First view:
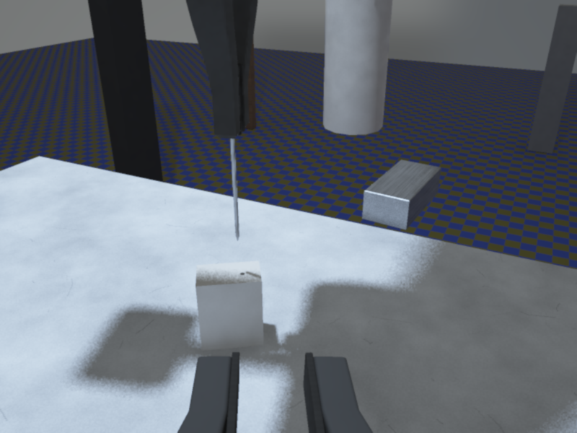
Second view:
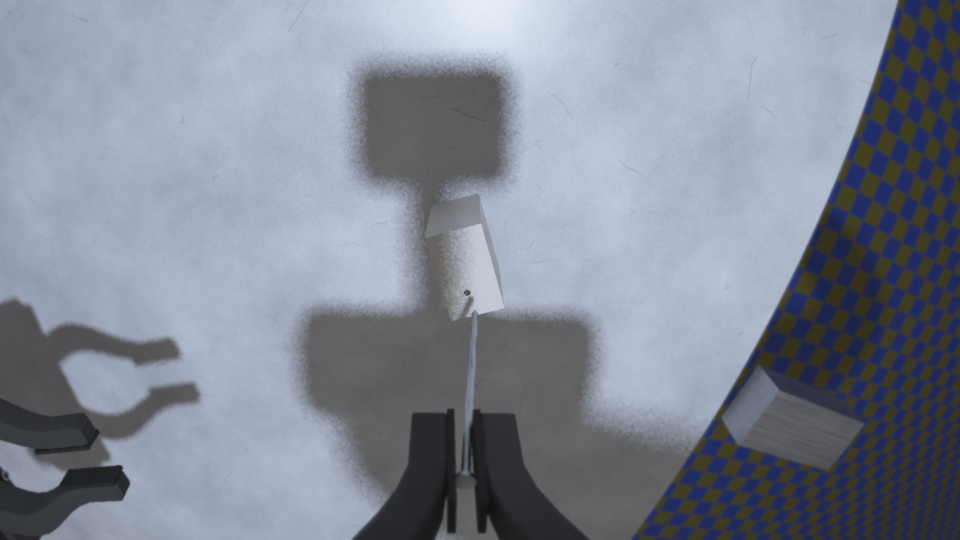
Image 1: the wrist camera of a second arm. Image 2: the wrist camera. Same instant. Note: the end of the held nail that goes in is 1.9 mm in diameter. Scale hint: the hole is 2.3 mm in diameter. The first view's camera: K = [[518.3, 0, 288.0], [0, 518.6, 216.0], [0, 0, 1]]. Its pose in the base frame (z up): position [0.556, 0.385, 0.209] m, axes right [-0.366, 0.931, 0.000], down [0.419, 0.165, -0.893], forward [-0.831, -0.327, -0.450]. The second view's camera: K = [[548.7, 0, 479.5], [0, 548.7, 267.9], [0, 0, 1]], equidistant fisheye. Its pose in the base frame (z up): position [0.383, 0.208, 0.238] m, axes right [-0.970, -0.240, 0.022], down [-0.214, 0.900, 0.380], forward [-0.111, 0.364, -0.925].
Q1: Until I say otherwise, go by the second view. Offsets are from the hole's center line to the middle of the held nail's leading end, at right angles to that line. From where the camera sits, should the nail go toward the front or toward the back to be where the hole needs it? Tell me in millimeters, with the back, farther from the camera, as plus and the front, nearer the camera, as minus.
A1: +2 mm
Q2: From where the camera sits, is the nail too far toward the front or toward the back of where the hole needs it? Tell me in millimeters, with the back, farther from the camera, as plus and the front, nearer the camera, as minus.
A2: -2 mm
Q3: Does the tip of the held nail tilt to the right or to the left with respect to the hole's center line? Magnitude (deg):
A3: right, 2 deg
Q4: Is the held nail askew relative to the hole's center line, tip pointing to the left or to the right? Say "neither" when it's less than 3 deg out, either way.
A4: neither
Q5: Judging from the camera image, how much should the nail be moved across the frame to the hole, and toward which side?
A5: 2 mm toward the left
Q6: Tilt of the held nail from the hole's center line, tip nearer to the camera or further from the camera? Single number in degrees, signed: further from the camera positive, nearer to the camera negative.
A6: 0
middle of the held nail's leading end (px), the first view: (237, 240)
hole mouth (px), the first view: (242, 273)
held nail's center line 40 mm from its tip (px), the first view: (233, 164)
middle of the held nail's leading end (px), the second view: (475, 309)
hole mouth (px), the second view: (467, 293)
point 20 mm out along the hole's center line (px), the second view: (467, 320)
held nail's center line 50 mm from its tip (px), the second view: (469, 408)
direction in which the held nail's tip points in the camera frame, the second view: [0.02, -0.39, 0.92]
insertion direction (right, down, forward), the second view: [-0.02, -0.38, 0.92]
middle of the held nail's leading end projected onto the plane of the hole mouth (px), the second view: (474, 287)
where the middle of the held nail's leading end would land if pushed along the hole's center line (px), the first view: (239, 270)
